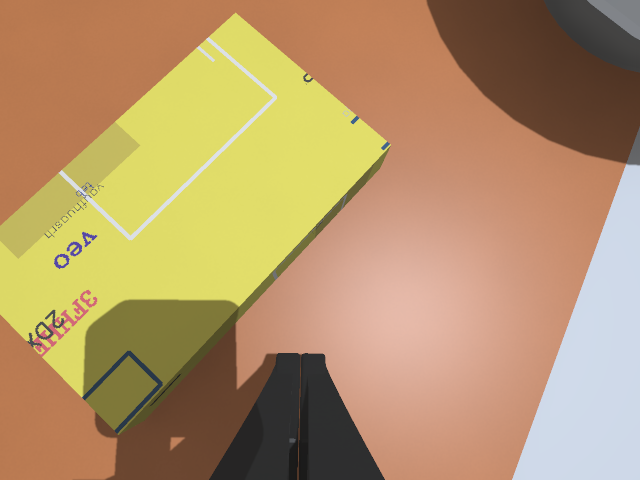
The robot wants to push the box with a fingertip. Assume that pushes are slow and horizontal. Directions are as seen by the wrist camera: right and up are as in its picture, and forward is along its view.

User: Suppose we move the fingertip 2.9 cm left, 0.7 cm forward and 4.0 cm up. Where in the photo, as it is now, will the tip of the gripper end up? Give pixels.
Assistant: (202, 232)

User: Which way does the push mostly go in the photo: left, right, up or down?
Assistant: up

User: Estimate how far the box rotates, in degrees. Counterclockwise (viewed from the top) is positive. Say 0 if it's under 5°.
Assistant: 0
